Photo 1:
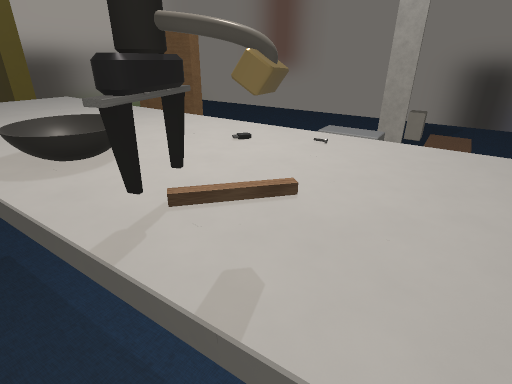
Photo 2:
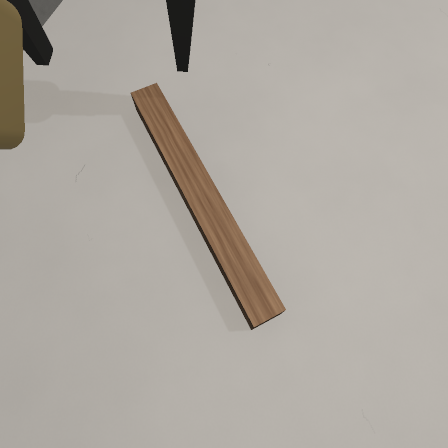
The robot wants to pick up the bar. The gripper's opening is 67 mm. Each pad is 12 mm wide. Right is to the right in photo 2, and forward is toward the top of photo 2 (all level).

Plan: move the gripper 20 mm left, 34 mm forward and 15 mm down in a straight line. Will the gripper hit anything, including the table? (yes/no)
no
